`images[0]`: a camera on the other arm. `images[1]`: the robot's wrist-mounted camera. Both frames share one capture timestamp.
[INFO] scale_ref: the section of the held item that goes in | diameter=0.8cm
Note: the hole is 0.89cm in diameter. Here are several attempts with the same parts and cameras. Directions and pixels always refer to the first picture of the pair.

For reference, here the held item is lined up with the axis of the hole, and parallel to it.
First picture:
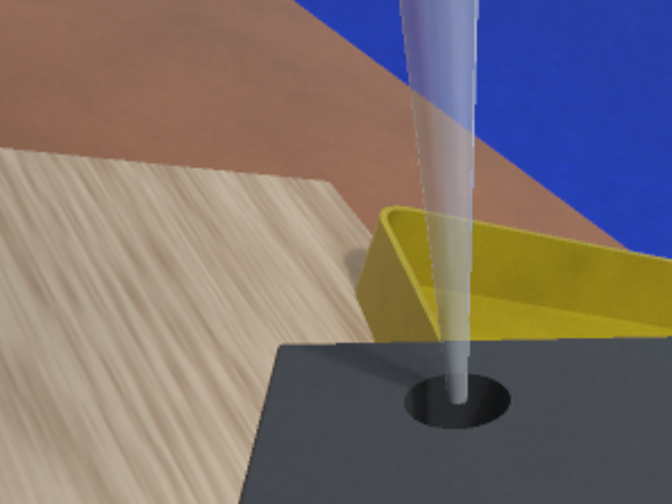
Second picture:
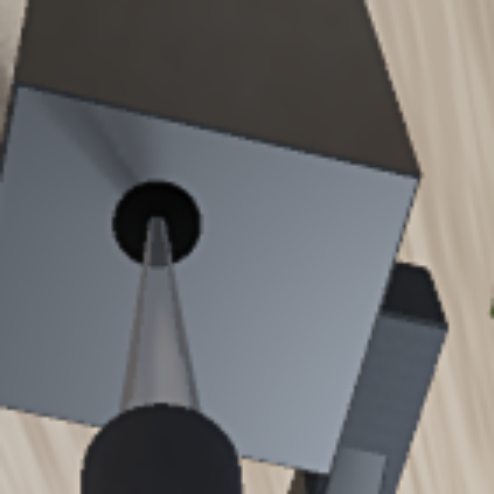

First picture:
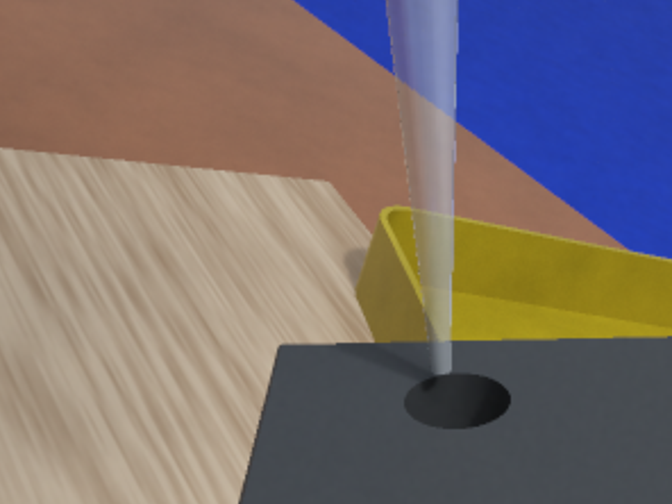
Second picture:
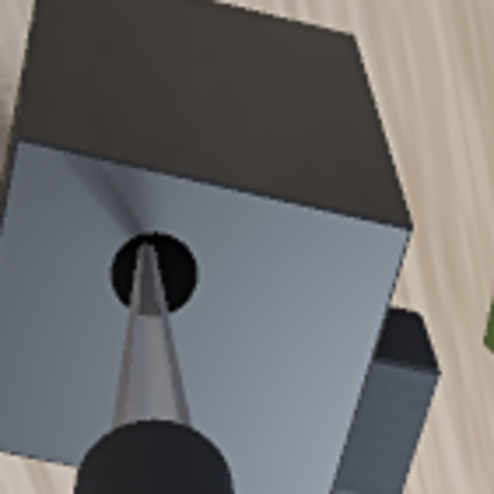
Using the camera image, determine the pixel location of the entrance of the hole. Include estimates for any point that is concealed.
x=457, y=400
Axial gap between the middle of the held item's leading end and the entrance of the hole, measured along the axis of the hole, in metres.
0.0014 m

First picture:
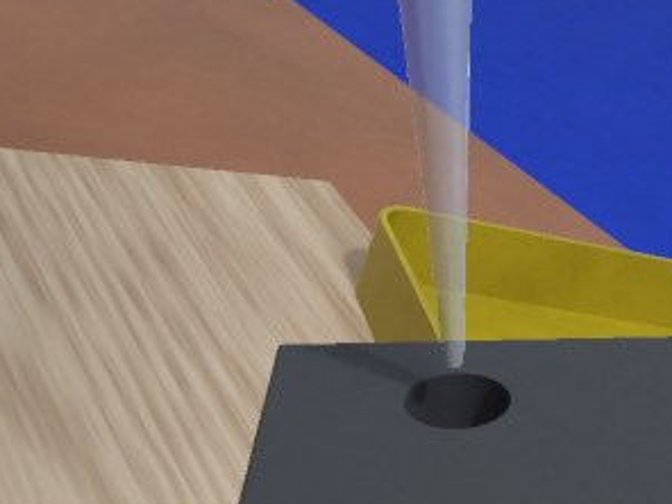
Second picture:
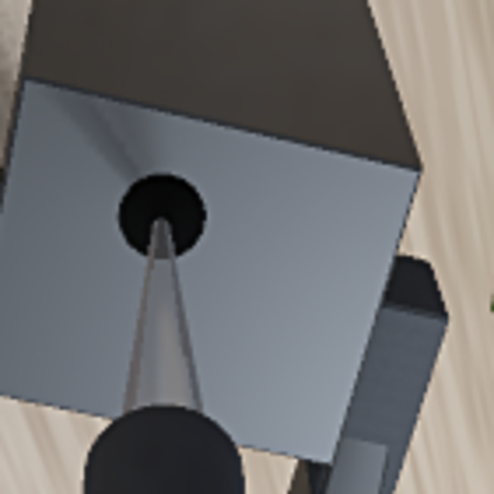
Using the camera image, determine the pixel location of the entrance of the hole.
x=457, y=400
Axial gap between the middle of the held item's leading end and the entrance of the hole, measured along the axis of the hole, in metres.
0.0034 m
